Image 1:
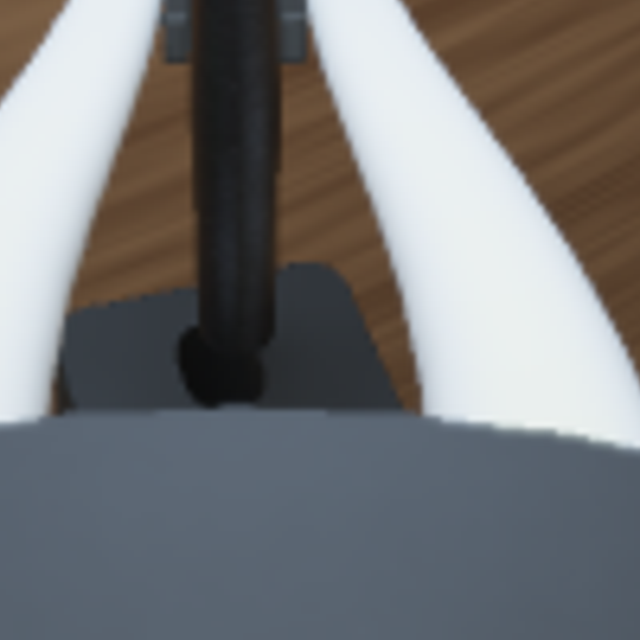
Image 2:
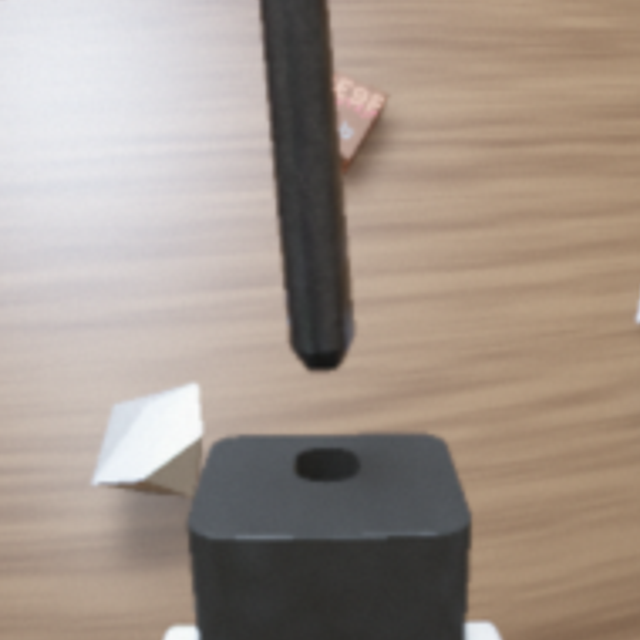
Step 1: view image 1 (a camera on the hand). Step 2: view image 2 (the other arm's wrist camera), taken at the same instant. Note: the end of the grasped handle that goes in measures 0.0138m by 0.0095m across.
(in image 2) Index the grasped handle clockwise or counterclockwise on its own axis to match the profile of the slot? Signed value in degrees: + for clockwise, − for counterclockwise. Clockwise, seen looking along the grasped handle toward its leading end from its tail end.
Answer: -14
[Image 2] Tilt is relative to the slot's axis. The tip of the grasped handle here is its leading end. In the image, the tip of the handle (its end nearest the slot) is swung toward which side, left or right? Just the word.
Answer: right
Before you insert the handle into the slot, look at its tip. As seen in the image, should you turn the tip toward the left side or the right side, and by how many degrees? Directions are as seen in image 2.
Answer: The left side, 4 degrees
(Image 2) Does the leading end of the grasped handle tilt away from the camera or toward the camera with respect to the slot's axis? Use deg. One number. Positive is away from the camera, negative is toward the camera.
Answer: 0
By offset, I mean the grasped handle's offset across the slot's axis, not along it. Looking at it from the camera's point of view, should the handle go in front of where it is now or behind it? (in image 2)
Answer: behind
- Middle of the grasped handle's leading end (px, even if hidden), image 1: (235, 324)
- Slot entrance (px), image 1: (220, 366)
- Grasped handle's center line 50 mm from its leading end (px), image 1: (234, 119)
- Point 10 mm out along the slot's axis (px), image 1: (224, 334)
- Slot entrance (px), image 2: (326, 464)
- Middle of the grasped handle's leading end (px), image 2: (325, 364)
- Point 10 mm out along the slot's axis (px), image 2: (325, 408)
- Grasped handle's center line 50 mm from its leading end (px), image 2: (298, 47)
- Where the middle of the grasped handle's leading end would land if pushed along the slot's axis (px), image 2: (326, 471)
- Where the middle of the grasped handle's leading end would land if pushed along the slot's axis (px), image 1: (227, 384)
